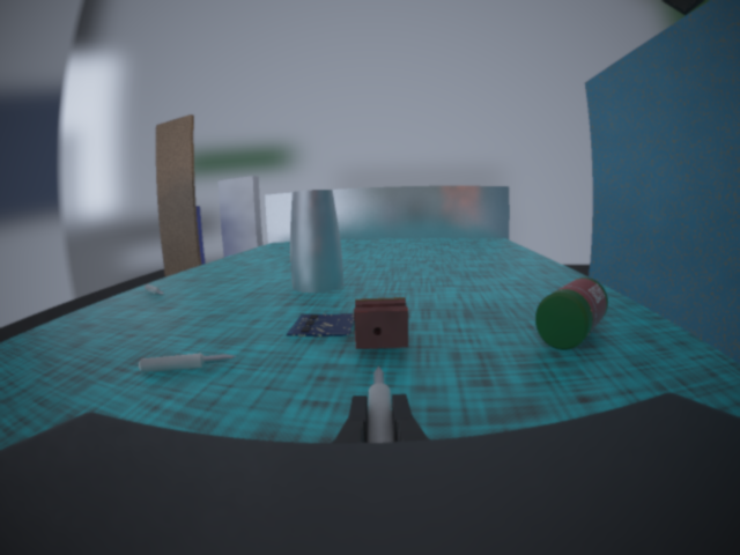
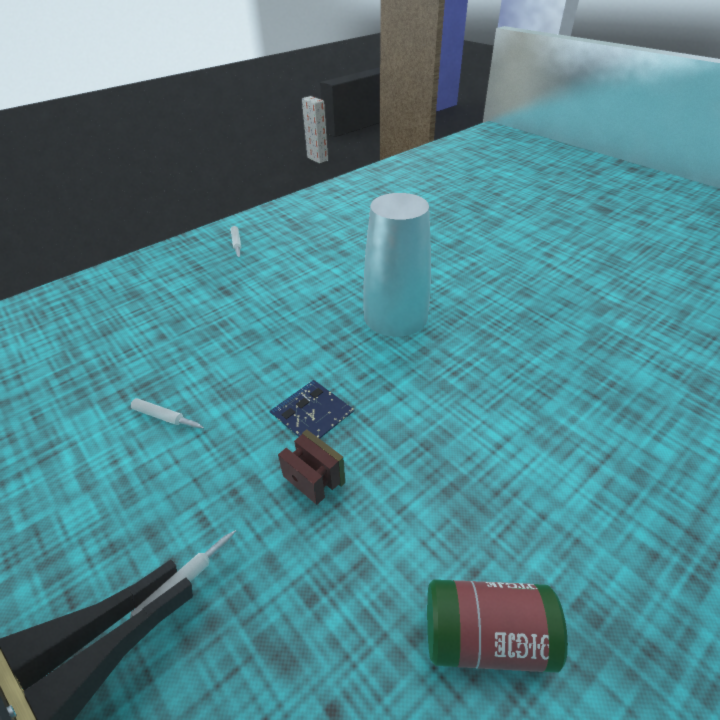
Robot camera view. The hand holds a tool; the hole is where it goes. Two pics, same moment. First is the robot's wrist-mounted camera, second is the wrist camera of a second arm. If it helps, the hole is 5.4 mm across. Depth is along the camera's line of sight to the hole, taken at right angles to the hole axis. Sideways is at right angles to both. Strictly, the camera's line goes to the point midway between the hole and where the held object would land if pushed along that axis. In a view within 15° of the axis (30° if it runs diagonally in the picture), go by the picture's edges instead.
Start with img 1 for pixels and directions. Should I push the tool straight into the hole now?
Yes. It's lined up and straight, so slide it straight in.
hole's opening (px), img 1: [377, 331]
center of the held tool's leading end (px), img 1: [378, 367]
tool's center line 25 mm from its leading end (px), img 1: [379, 396]
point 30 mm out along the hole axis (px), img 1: [378, 352]
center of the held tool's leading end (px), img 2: [235, 530]
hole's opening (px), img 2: [294, 478]
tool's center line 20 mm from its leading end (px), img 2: [206, 556]
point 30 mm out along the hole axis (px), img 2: [257, 511]
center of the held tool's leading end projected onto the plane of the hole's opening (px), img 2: [294, 478]
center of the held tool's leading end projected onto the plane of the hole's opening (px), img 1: [377, 331]
